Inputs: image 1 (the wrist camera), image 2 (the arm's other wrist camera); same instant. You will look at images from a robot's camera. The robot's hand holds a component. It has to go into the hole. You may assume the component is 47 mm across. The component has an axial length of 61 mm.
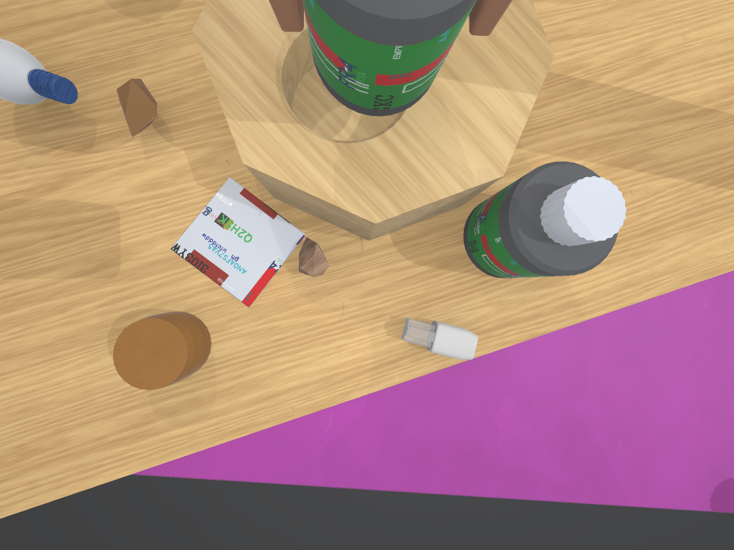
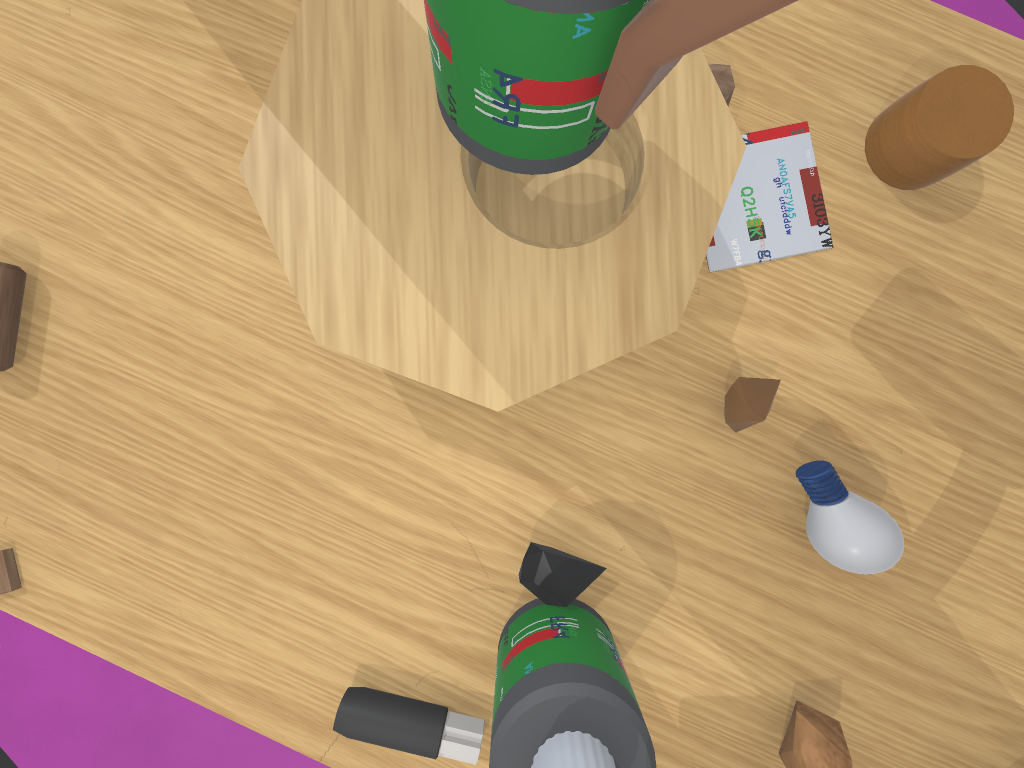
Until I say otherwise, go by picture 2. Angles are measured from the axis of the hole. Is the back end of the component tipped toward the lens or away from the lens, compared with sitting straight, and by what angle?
Away from the lens, 8°
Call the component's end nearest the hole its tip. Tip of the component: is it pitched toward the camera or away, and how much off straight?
Toward, 8°
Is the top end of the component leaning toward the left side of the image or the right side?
Right side
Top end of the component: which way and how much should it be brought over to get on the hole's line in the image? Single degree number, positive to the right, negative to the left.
-4°
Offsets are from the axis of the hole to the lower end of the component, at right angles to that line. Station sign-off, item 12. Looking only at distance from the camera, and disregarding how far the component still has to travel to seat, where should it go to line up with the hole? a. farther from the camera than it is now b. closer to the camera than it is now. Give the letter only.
b
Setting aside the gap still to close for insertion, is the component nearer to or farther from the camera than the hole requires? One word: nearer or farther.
farther
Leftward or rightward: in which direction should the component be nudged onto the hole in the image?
Rightward
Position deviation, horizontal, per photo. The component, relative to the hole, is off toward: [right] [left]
Left
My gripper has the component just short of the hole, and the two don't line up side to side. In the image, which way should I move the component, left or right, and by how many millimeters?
Right, 10 mm
